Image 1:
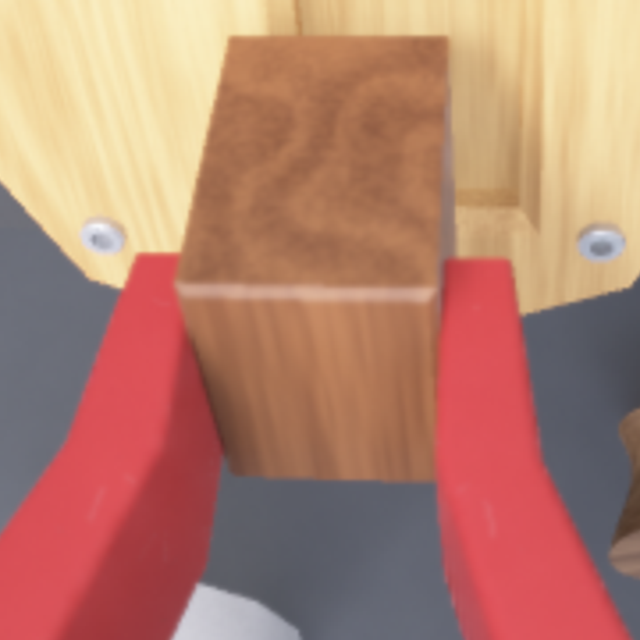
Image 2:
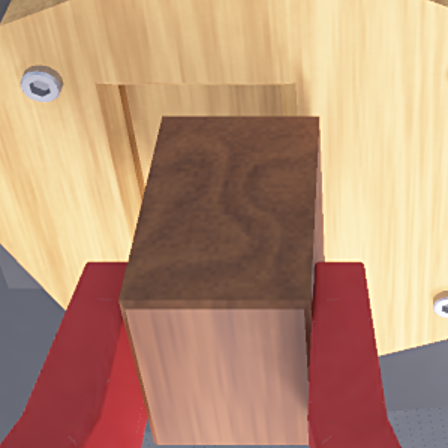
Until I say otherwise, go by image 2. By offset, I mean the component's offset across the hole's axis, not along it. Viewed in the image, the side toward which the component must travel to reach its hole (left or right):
Left
